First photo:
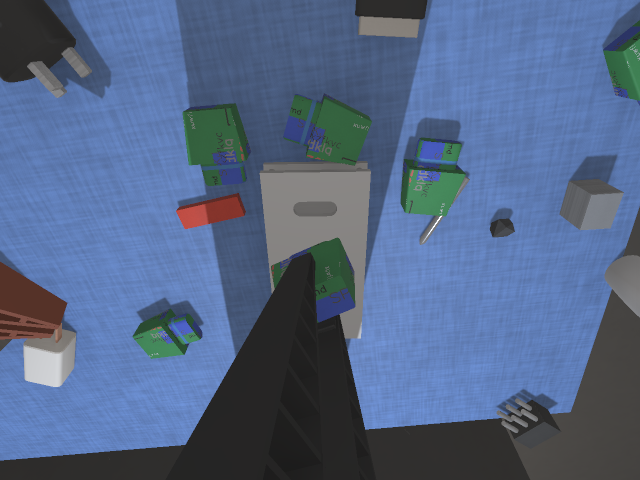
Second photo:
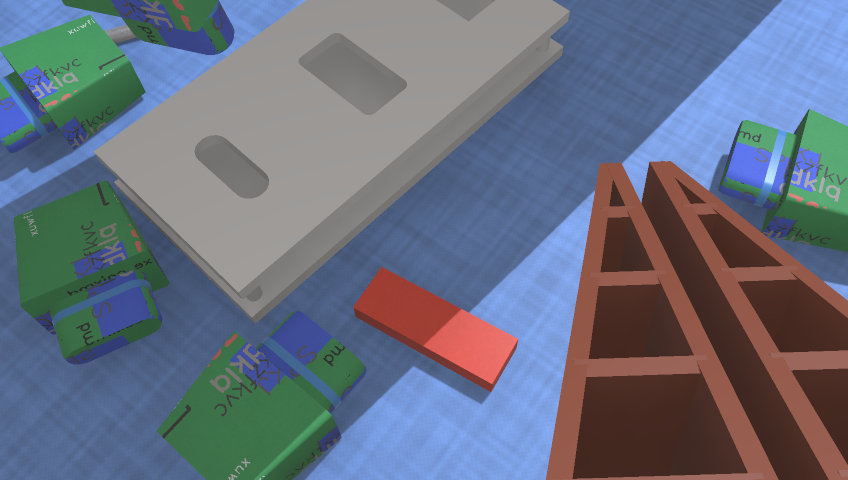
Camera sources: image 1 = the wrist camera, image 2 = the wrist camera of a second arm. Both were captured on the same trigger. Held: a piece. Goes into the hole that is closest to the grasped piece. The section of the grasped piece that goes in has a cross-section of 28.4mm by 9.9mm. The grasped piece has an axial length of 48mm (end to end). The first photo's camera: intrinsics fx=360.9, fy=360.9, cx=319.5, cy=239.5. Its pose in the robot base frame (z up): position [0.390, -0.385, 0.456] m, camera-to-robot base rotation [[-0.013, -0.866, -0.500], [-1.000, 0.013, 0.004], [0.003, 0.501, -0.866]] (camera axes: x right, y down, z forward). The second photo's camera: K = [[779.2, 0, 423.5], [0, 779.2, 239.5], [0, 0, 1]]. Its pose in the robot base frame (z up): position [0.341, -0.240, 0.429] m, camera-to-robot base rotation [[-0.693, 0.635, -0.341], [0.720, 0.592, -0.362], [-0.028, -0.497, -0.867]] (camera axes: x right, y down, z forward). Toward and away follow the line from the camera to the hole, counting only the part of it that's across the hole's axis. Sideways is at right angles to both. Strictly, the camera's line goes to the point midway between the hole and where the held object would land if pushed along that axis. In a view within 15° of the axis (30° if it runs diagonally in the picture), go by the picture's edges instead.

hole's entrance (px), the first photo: (315, 209)
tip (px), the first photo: (311, 255)
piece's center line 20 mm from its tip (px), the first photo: (313, 272)
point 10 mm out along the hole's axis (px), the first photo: (315, 215)
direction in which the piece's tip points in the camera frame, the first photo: [-0.07, -0.39, 0.92]
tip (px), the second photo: (184, 33)
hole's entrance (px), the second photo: (231, 166)
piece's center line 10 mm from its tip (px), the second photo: (165, 3)
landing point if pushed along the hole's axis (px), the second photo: (238, 166)
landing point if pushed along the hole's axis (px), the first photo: (312, 211)
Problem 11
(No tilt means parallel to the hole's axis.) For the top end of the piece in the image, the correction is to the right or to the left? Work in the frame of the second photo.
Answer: right
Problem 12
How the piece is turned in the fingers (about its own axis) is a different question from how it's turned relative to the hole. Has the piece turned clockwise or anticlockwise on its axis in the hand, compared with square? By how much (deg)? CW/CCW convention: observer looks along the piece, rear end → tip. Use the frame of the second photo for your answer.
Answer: 0.3° clockwise
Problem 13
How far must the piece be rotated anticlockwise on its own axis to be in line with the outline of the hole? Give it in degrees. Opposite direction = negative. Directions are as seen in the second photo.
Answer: -22.6
